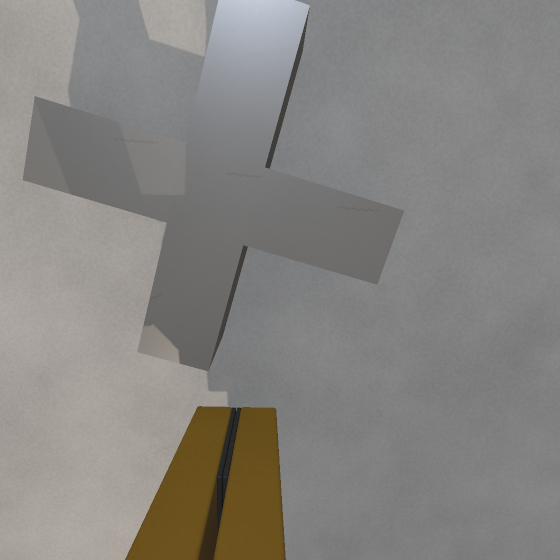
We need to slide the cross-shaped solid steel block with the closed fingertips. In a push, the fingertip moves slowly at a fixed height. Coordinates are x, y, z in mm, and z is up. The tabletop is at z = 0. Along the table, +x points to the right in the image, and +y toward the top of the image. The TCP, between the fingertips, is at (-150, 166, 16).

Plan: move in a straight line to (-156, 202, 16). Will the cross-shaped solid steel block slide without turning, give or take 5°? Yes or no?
No

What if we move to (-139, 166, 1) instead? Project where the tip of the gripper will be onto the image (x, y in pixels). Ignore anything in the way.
(278, 409)

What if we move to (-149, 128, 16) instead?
(244, 556)

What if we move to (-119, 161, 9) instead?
(347, 440)
